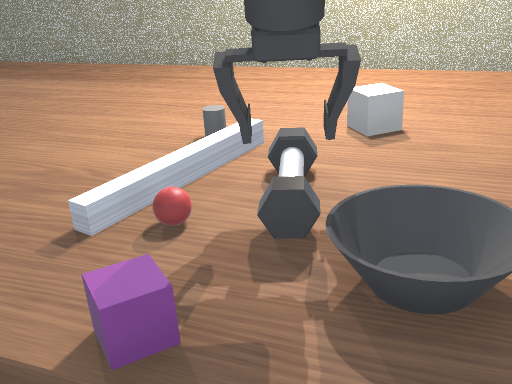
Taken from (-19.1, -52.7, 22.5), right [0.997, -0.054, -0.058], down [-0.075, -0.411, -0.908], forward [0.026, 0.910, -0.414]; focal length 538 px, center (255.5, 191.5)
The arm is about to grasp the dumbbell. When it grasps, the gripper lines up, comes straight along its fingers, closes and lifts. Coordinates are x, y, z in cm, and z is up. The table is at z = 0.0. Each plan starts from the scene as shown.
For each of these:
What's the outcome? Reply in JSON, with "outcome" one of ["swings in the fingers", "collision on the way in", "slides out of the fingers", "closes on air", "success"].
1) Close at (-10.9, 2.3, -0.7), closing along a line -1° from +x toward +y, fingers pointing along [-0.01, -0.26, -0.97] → {"outcome": "collision on the way in"}
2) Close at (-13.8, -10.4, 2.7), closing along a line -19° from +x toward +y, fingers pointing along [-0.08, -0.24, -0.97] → {"outcome": "collision on the way in"}
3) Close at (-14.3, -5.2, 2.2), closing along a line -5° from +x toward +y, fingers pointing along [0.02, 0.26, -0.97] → {"outcome": "success"}
